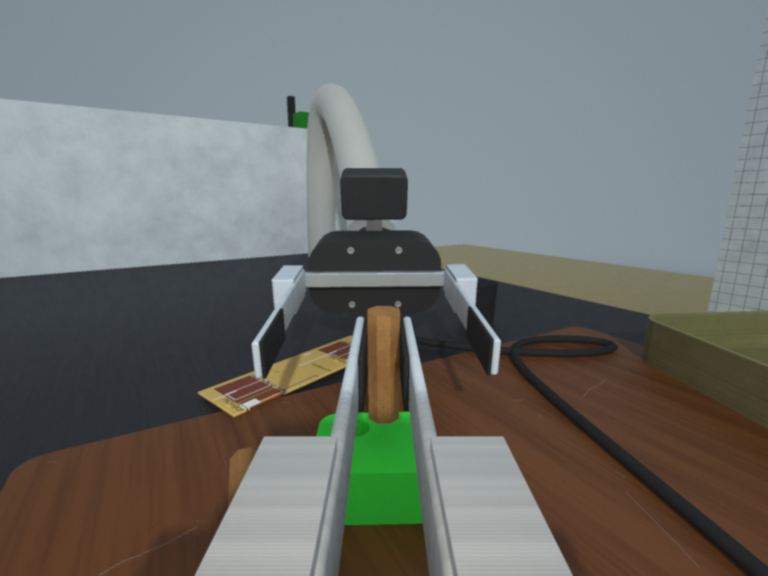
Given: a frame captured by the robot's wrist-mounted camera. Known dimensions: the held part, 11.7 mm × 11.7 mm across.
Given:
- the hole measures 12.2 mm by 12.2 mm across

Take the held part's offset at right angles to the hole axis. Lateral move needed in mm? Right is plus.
-11.7 mm
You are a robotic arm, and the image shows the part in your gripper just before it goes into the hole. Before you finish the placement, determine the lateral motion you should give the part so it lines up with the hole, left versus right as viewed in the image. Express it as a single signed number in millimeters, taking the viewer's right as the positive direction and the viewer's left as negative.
-11.7 mm
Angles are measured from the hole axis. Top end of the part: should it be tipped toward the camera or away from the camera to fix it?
away
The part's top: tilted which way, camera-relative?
Toward the camera.
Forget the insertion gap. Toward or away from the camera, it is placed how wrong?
Too much toward the camera
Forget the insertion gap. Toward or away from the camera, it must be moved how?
Away from the camera
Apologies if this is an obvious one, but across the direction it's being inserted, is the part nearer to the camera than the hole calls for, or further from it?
nearer
